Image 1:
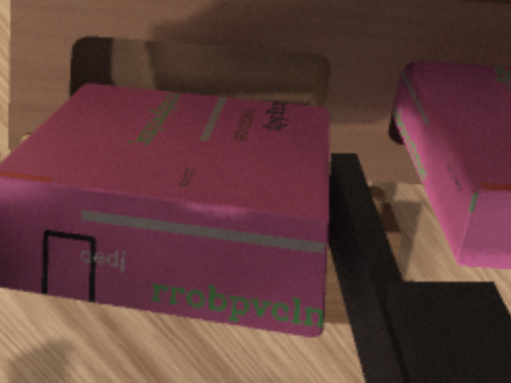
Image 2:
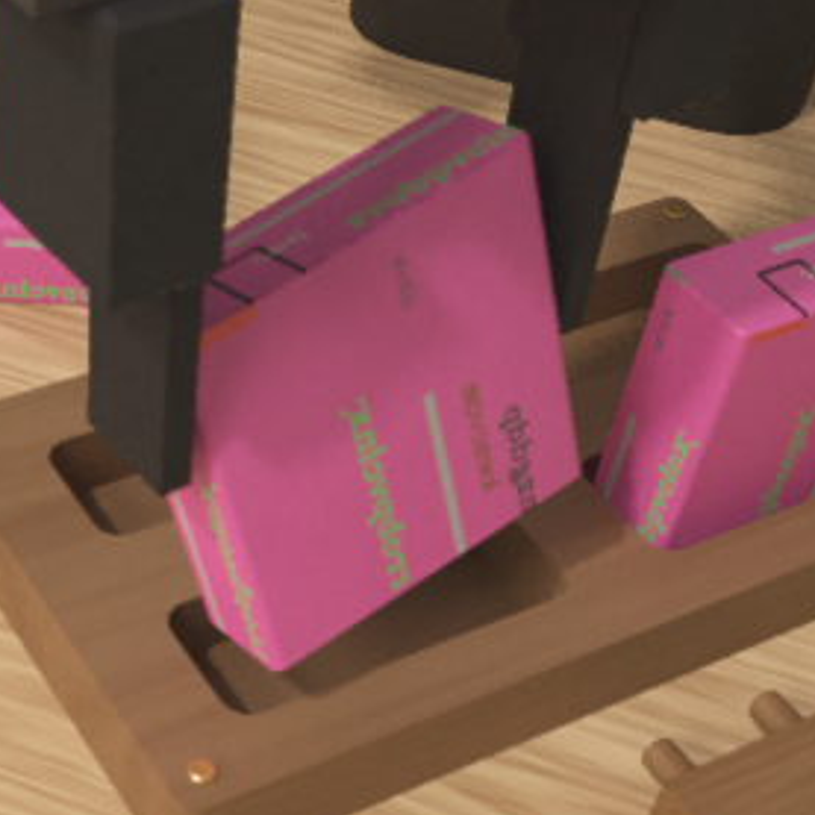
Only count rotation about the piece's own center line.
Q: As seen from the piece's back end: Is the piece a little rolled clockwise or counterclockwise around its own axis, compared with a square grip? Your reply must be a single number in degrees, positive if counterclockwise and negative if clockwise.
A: -2

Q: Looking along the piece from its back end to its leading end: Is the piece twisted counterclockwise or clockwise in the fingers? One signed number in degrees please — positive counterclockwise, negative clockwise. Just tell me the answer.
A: -2
